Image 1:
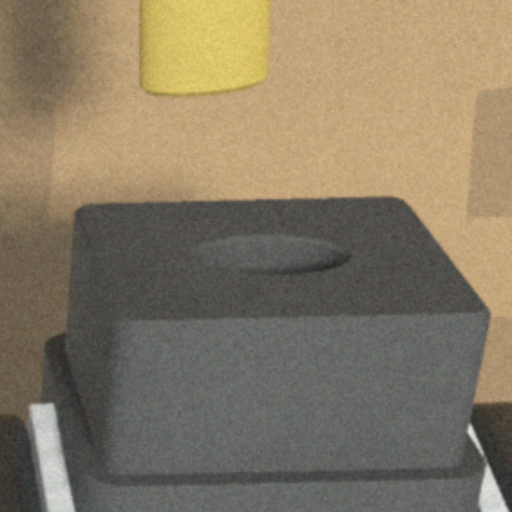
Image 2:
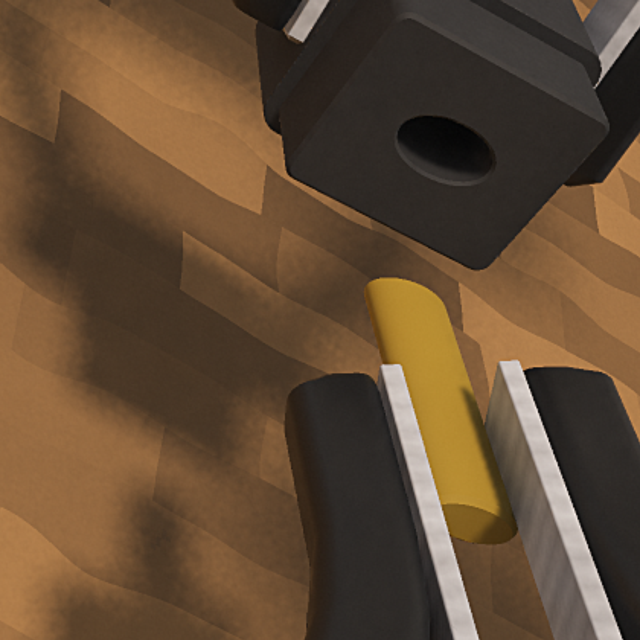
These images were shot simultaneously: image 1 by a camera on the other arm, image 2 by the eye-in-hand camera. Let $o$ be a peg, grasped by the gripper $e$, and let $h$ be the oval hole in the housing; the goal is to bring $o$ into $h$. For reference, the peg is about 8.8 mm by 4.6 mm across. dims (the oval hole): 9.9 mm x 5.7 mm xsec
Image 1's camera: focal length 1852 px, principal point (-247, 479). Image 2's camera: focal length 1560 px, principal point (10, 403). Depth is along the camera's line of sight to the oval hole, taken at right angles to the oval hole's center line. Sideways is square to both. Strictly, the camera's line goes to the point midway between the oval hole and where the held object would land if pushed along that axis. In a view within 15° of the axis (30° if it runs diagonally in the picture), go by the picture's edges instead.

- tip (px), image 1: (203, 86)
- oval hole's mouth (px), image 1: (270, 254)
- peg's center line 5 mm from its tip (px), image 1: (204, 16)
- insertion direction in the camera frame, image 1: [0.03, 0.85, 0.52]
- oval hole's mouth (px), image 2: (445, 150)
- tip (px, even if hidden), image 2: (404, 298)
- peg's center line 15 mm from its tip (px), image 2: (436, 406)
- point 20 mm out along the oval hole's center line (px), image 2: (479, 275)
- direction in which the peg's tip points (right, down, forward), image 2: [0.00, -0.67, 0.74]
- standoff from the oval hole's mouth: 7 mm
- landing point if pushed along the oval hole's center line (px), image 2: (394, 253)
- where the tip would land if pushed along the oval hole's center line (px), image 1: (192, 187)

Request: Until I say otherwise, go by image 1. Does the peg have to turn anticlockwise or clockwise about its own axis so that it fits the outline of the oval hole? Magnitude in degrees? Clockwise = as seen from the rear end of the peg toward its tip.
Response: 0°

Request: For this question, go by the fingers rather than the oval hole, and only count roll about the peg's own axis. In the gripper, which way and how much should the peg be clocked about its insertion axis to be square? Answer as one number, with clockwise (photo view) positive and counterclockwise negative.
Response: -30°

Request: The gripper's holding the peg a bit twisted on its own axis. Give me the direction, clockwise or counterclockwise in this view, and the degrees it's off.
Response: Clockwise, 30°

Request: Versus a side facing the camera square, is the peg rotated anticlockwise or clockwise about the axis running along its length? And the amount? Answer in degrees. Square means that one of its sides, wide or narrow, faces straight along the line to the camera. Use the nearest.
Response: anticlockwise, 12°

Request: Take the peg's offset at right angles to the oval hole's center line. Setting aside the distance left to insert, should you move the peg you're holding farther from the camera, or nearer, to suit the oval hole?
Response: Nearer

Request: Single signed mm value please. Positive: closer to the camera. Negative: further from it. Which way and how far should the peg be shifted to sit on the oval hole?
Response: 10

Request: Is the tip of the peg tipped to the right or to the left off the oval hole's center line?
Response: right
